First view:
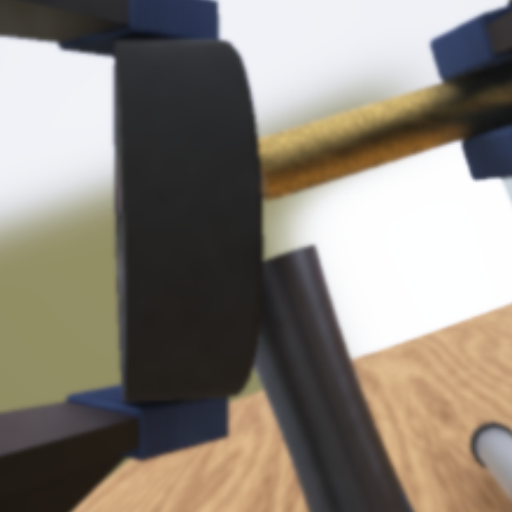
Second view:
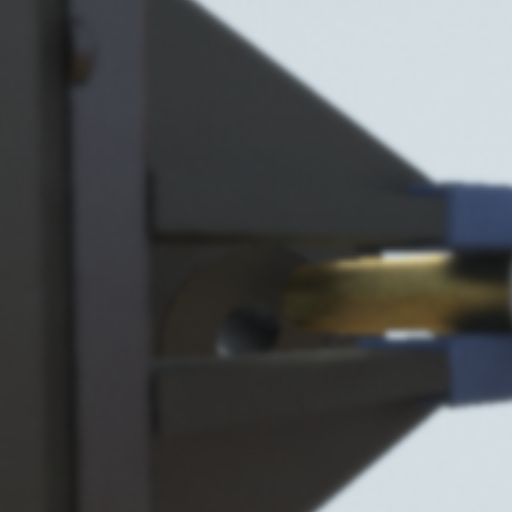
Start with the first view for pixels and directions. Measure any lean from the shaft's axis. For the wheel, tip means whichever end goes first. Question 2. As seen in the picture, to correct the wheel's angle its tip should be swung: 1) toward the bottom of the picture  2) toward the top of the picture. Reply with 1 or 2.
2
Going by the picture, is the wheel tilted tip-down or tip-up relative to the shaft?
tip-down
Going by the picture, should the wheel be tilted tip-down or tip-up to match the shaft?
tip-up
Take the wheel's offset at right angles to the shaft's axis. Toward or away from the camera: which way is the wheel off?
Toward the camera
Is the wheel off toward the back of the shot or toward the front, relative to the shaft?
Toward the front
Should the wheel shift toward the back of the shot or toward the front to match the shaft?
Toward the back
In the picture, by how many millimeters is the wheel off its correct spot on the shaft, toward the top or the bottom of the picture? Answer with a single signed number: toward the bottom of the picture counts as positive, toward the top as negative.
+4.7 mm
